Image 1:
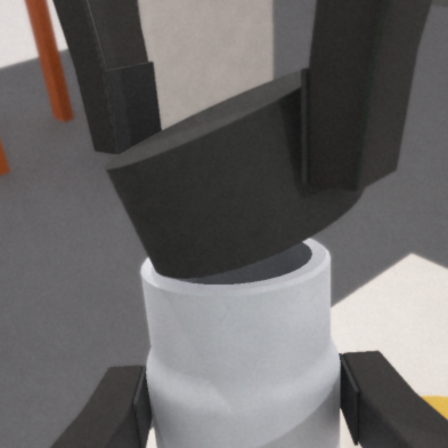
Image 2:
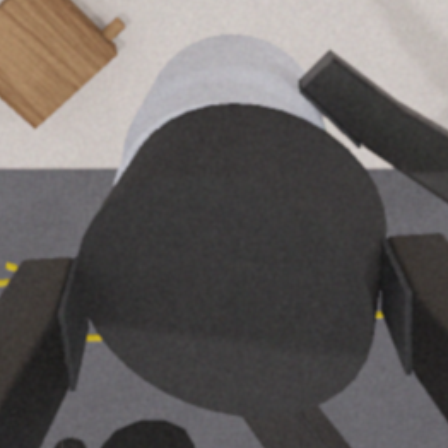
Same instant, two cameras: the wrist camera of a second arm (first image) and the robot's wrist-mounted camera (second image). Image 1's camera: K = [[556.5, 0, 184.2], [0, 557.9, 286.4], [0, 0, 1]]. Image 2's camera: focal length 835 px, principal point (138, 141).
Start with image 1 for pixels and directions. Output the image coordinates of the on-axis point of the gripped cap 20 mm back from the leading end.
(214, 124)
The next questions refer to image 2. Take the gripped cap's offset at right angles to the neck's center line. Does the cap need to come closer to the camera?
No.
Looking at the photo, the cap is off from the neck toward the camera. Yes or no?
Yes
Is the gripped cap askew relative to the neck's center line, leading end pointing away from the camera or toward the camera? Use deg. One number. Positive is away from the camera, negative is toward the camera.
-15
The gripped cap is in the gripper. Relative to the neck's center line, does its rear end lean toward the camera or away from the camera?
Away
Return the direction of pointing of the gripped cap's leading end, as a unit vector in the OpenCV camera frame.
[0.32, -0.49, 0.81]
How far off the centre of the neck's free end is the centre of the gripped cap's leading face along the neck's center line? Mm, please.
7 mm
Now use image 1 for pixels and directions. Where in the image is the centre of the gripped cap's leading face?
(254, 222)
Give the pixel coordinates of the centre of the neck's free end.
(233, 255)
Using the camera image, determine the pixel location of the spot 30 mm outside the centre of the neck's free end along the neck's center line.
(222, 101)
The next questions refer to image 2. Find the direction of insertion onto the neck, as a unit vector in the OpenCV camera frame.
[0.13, -0.28, 0.95]
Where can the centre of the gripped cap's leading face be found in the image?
(249, 220)
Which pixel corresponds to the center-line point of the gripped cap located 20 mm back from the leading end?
(219, 299)
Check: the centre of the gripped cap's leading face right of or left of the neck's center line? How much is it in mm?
Right, 5 mm
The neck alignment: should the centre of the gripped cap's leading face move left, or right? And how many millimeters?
Left, 5 mm
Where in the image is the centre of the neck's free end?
(220, 212)
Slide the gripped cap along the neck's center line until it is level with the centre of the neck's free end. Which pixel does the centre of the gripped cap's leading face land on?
(249, 204)
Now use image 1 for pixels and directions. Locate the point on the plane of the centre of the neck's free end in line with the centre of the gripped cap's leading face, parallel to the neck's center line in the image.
(256, 258)
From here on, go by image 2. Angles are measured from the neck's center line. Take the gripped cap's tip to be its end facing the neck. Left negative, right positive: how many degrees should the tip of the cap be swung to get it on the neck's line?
-11°
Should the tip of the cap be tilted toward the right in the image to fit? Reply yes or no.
no
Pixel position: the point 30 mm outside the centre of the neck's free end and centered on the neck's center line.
(211, 289)
